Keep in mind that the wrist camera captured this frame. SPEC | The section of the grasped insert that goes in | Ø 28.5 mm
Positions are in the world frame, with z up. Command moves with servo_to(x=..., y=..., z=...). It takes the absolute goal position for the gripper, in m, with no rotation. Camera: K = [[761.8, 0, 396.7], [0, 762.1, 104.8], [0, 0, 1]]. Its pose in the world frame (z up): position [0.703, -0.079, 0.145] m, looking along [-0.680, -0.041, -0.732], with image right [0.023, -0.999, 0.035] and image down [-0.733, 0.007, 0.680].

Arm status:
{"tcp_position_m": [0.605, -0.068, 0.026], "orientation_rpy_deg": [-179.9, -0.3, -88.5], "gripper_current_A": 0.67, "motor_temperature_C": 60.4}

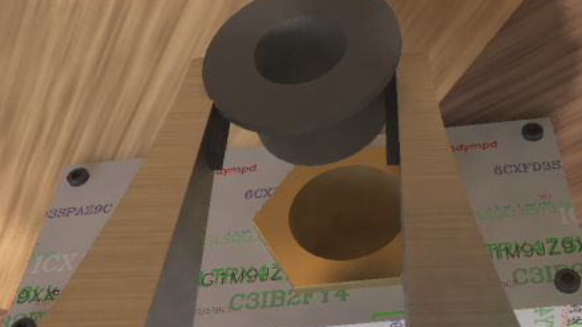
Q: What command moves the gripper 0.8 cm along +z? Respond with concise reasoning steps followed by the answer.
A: Now at [0.605, -0.068, 0.026]
Move by [0.000, 0.000, 0.008]
x: 0.605 + 0.000 = 0.605
y: -0.068 + 0.000 = -0.068
z: 0.026 + 0.008 = 0.034
So: servo_to(x=0.605, y=-0.068, z=0.034)
